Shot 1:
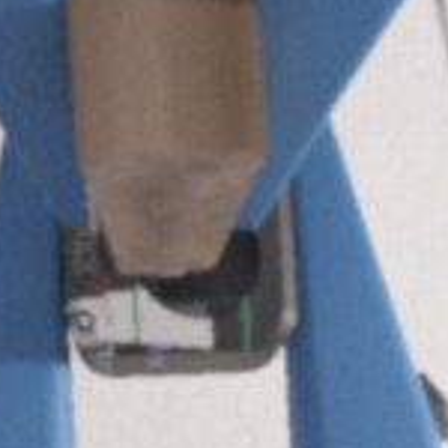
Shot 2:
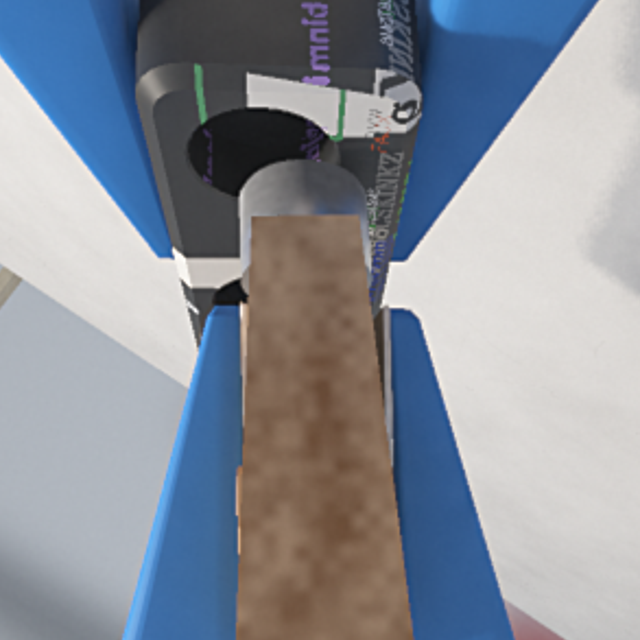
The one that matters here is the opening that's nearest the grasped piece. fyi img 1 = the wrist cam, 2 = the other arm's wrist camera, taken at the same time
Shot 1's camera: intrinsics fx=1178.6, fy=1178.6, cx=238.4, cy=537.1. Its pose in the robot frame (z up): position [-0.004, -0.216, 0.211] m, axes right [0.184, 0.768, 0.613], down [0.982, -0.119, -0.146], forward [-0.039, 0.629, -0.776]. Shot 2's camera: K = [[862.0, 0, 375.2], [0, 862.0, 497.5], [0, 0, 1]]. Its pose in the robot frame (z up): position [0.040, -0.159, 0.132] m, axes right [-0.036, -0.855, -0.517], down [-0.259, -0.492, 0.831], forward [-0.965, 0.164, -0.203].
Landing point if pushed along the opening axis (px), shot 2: [303, 183]
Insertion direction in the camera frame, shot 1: [-0.09, 0.06, 0.99]
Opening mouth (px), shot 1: [197, 255]
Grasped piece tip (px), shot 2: [303, 197]
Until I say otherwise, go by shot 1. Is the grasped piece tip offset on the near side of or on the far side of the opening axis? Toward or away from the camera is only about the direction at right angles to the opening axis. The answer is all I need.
Far side
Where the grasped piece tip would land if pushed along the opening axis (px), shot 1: [160, 225]
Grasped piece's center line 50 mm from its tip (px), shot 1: [161, 49]
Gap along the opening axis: 2 mm
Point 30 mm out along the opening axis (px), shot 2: [266, 387]
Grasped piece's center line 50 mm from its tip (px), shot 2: [320, 585]
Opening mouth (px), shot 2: [263, 160]
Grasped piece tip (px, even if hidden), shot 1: [161, 220]
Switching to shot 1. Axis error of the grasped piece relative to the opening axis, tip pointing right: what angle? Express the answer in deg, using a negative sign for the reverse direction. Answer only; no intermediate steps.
1
